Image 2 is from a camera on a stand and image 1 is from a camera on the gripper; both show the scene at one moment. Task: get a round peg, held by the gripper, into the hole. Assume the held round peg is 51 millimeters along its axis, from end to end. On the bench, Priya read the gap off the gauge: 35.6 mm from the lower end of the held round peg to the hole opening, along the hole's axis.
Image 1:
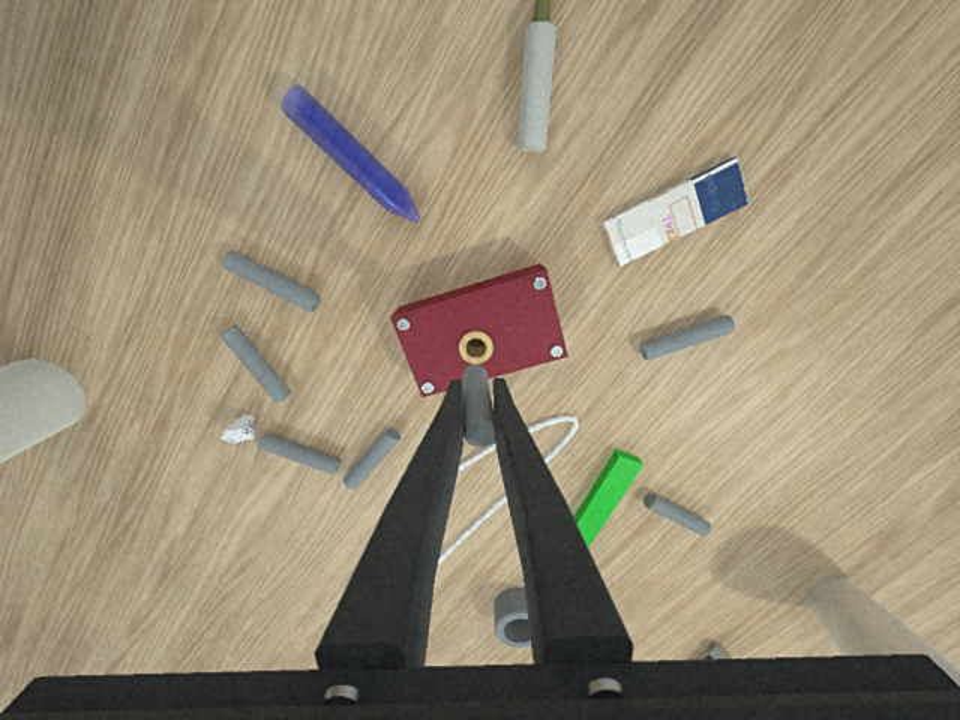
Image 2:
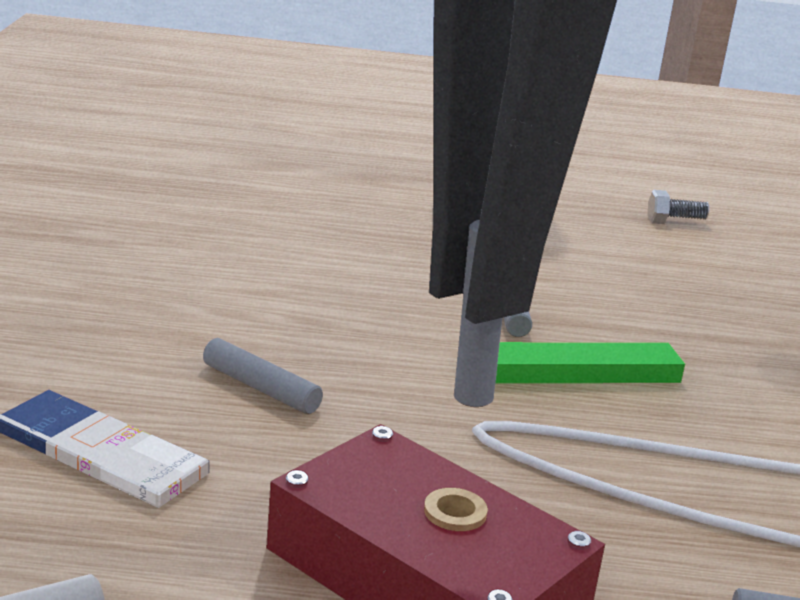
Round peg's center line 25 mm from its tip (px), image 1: (477, 399)
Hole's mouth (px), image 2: (456, 505)
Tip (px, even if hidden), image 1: (475, 375)
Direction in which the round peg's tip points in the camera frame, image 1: [-0.05, -0.35, 0.94]
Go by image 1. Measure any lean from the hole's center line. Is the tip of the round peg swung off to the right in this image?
No.
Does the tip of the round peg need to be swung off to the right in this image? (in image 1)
Yes.
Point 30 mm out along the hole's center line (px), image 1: (475, 369)
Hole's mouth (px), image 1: (476, 348)
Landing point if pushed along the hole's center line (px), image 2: (458, 505)
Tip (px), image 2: (473, 398)
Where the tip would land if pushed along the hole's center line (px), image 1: (475, 349)
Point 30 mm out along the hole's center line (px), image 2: (468, 416)
